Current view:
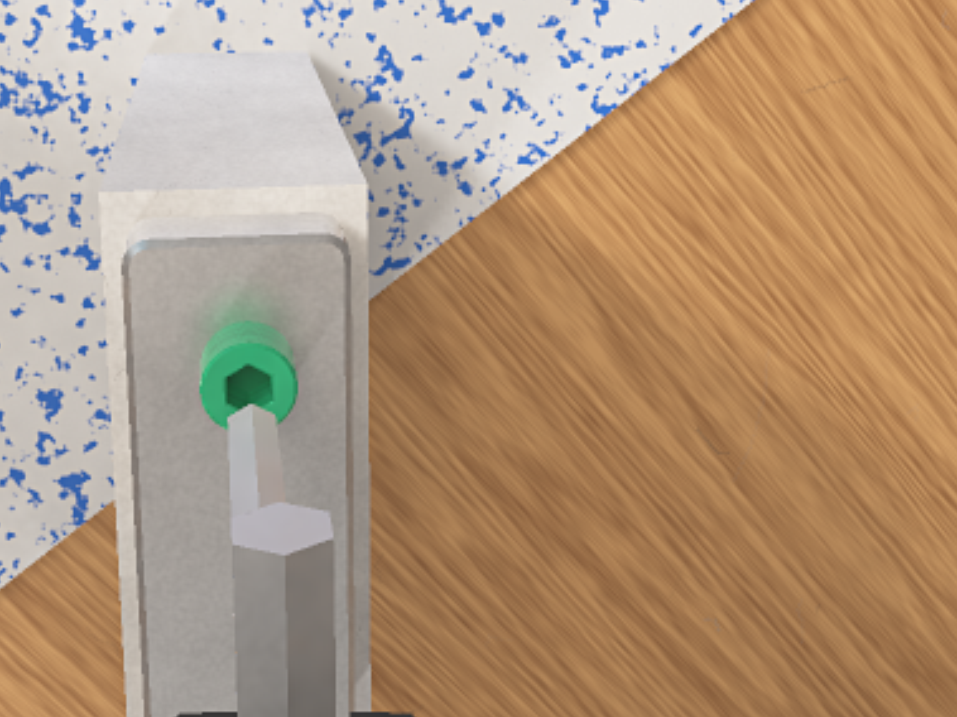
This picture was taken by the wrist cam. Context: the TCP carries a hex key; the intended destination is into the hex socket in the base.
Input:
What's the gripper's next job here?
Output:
It's lined up and straight, so push it straight in.
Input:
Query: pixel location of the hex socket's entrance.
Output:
[249, 390]
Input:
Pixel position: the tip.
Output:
[251, 427]
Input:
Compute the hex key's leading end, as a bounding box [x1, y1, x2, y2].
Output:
[227, 403, 275, 451]
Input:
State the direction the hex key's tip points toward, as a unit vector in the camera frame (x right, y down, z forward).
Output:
[-0.13, -0.24, 0.96]
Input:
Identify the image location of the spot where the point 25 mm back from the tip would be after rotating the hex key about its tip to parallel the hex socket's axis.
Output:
[258, 537]
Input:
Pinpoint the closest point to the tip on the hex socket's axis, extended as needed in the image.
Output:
[251, 427]
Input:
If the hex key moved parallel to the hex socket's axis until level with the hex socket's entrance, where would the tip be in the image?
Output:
[249, 390]
